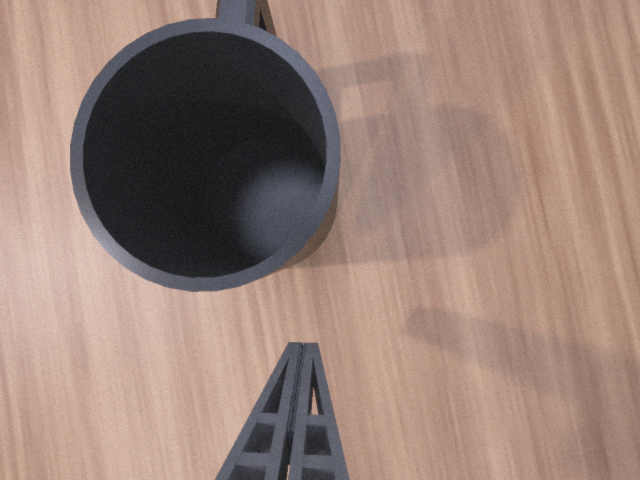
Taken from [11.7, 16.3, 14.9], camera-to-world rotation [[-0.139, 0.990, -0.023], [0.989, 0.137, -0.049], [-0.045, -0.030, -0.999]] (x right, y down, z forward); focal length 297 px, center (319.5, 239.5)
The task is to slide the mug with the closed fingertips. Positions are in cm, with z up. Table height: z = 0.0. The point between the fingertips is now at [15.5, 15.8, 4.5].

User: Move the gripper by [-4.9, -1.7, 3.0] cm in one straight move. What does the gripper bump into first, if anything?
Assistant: The mug
